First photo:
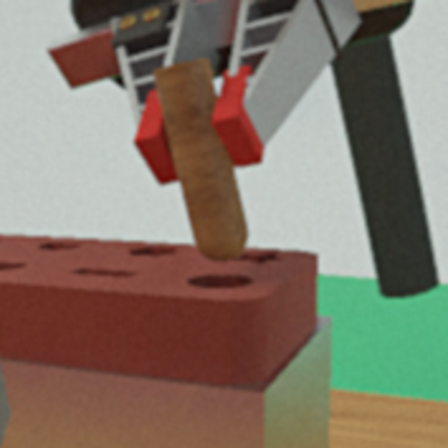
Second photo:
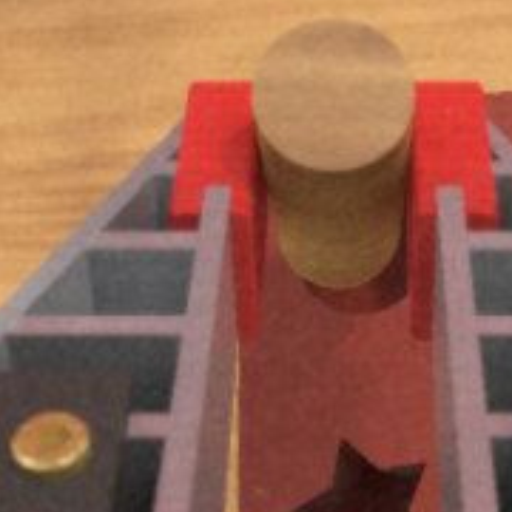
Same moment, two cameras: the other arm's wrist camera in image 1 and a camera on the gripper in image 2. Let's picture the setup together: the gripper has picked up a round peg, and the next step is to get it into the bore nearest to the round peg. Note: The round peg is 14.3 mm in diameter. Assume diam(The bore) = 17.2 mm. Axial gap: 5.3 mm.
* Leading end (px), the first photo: (227,260)
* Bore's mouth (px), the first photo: (220,281)
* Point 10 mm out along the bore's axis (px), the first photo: (220,242)
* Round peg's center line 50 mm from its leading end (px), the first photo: (180,66)
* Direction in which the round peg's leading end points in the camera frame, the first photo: [0.23, 0.96, 0.17]
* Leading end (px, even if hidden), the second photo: (339,242)
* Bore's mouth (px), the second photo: (362,245)
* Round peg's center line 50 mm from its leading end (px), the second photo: (333,95)
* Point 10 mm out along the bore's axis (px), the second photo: (343,227)
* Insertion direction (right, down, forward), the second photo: [0.22, 0.25, 0.94]
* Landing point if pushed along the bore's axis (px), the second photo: (349,251)
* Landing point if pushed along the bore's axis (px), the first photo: (227,281)

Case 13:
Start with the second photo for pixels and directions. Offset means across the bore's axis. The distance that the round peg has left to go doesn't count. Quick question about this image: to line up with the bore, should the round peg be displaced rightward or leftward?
It should be displaced rightward.

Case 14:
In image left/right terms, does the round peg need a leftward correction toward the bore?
No

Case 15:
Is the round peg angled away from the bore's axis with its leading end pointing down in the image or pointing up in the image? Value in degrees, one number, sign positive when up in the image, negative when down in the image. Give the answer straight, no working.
-2

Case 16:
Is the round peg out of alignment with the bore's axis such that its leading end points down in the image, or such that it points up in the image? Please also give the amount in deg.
Down, 2 degrees

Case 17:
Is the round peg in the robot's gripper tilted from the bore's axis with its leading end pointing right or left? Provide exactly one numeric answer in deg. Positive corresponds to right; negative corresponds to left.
-13

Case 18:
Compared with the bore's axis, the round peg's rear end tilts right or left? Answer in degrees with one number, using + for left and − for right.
-13

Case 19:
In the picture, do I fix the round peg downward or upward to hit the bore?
Fix it upward in the picture.

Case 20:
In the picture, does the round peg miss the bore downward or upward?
It misses downward in the picture.
